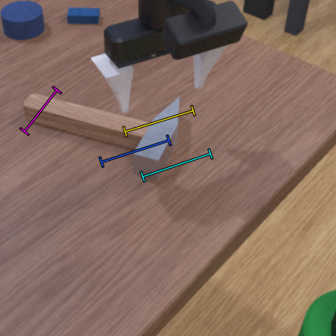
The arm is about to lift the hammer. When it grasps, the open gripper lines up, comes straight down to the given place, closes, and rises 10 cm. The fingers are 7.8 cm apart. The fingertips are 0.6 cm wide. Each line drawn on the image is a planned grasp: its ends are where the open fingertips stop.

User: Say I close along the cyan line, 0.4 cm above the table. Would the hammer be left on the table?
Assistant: Yes.
